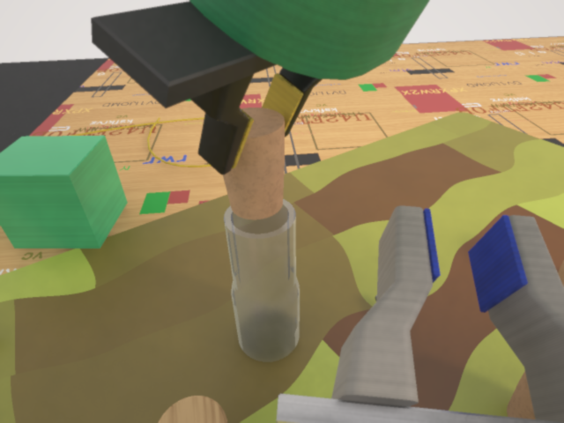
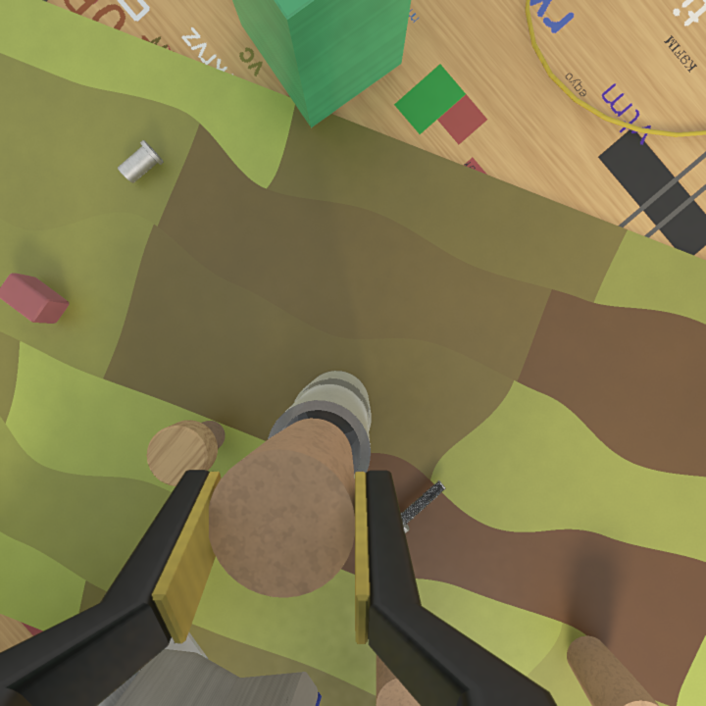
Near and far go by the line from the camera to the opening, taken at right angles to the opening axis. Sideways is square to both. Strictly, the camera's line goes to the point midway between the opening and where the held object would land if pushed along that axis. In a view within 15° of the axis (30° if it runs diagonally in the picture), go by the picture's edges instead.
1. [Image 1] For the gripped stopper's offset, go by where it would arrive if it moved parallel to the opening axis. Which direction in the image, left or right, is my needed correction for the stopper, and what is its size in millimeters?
Right, 1 mm
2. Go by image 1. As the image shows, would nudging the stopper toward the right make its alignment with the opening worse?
No
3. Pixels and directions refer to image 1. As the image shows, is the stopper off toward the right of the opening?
No
